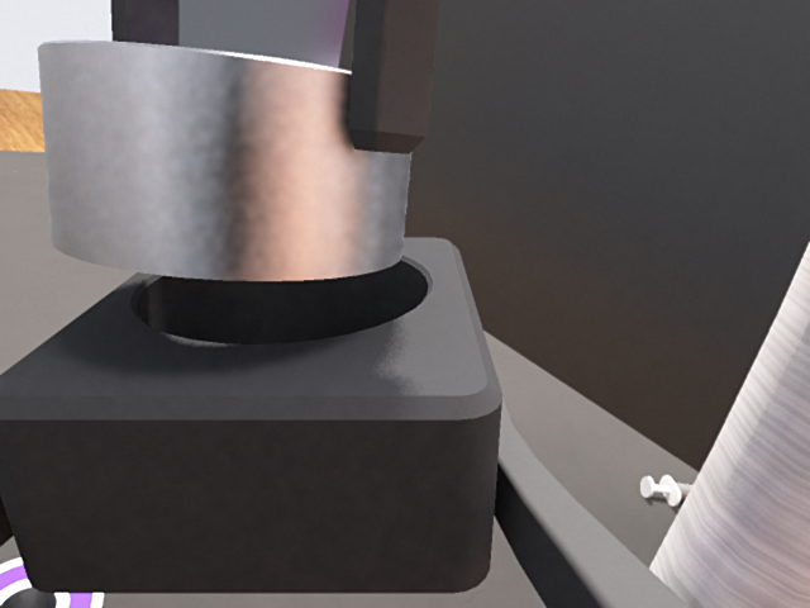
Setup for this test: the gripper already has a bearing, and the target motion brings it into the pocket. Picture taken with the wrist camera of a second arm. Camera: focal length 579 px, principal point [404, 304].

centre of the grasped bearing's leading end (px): [240, 241]

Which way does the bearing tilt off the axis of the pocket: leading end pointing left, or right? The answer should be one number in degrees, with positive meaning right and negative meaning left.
-7
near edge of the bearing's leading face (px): [238, 280]

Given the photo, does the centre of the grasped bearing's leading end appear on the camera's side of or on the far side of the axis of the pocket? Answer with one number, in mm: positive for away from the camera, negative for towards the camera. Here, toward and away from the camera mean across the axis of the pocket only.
-8.8
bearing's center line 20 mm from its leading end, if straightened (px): [223, 84]
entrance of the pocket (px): [288, 281]
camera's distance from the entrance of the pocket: 9.4 cm
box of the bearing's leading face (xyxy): [53, 216, 400, 281]

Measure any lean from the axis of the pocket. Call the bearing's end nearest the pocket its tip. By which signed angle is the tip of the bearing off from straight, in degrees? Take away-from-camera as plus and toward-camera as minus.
-5°
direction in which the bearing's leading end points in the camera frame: [-0.09, 0.96, 0.27]

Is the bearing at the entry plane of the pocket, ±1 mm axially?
no
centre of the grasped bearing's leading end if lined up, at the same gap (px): [283, 223]
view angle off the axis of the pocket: 71 degrees
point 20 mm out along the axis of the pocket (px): [277, 151]

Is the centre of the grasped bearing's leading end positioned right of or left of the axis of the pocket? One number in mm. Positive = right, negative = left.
-6.2

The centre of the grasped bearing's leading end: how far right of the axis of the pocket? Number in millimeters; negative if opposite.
-6.2
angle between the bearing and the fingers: 0 degrees
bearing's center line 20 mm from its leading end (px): [243, 85]
